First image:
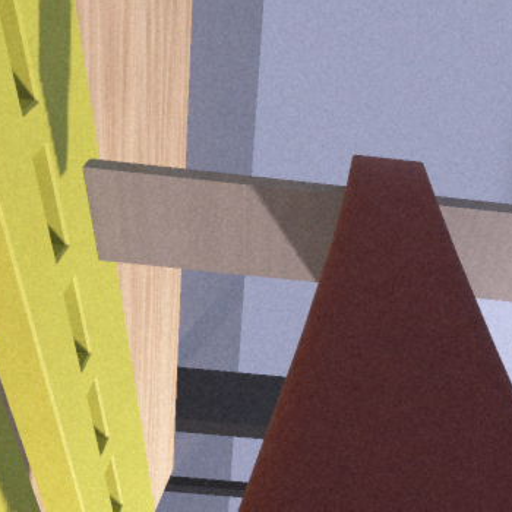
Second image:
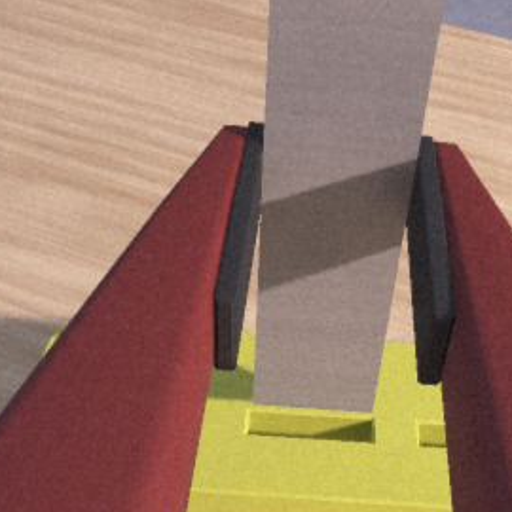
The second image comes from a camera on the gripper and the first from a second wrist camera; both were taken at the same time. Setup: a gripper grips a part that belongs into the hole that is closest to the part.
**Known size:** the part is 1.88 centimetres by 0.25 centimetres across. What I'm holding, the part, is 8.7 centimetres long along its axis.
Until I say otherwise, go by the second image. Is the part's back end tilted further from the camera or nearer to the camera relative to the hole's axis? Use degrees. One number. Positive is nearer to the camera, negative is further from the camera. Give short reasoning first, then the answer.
If it were straight, the part would be seen about 35° from end-on
It's seen about 35° from end-on
Its back end leans 35 - 35 = 0°
So: 0
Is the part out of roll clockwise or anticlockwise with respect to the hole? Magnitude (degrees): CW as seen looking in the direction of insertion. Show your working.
Across its leading end, its midline runs from (253, 398) to (372, 406)
Matched to the hole, that would run from (253, 398) to (372, 406)
So it's rolled about 0°
So: 0 degrees
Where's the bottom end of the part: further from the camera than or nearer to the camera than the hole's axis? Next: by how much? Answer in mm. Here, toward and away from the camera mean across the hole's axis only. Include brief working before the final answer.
The second image: leading end at (312, 402), hole at (310, 425)
The first image: leading end at (93, 211), hole at (52, 205)
Let g be the gap along the axis, d the offset away from the second image's camera, and s the offset to the right in the second image
s ≈ 0.0 mm
In the second image it looks 3.3 mm out along the axis: 0.55 g + 0.83 d = 3.3
In the first image it looks 5.9 mm out along the axis: 0.9 g + 0.34 d + 0.26 s = 5.9
Solving: g = 6.7 mm, d = -0.5 mm
So: 0.5 mm nearer
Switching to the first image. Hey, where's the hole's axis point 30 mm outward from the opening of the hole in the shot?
(239, 224)
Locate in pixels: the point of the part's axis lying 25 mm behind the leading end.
(249, 227)
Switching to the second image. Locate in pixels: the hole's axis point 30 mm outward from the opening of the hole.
(323, 299)
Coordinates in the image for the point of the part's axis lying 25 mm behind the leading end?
(324, 293)
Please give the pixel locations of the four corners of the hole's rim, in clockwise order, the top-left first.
(249, 409), (372, 418), (372, 440), (246, 432)
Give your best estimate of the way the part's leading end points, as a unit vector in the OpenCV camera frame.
[-0.09, 0.84, 0.54]
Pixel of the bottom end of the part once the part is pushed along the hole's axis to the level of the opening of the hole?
(310, 427)
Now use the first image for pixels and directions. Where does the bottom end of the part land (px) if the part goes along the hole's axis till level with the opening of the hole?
(50, 207)
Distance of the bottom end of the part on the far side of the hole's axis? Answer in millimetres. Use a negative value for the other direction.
-0.4
